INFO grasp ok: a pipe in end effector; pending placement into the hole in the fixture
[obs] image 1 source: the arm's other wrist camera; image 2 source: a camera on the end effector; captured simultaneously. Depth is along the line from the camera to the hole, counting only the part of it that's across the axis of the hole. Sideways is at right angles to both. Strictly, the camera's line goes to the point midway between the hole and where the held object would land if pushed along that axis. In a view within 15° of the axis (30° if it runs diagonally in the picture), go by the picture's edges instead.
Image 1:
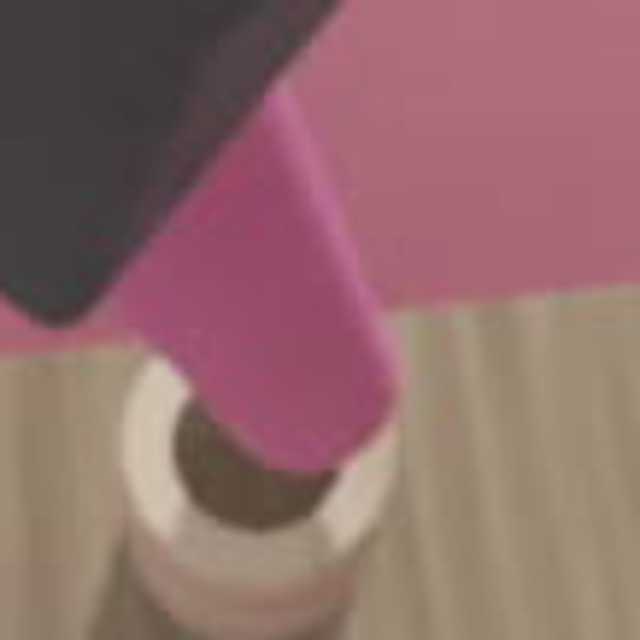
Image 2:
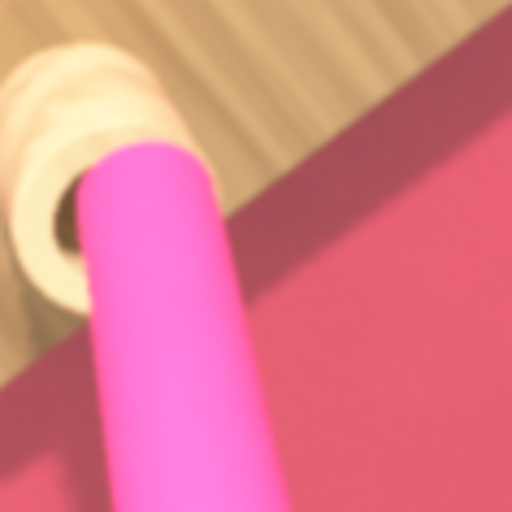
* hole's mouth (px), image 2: (118, 221)
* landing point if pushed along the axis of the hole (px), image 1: (303, 408)
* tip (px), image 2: (145, 202)
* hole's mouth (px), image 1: (257, 447)
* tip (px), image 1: (307, 383)

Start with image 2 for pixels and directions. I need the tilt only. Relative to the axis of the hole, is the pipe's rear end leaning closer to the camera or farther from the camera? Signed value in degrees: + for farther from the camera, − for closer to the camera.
6
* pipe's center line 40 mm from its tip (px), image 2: (187, 432)
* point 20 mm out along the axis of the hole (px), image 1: (265, 379)
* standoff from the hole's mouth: 7.3 mm
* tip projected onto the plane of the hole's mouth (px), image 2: (133, 178)

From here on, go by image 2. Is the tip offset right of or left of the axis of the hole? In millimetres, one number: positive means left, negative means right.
-3.0

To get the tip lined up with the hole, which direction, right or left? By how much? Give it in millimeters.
left, 3.0 mm

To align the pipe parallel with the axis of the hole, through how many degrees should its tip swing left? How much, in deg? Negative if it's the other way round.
7

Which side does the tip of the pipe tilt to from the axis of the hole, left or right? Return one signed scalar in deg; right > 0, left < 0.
7
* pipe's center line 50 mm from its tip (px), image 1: (212, 234)
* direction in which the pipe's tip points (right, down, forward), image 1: [0.23, 0.10, 0.97]
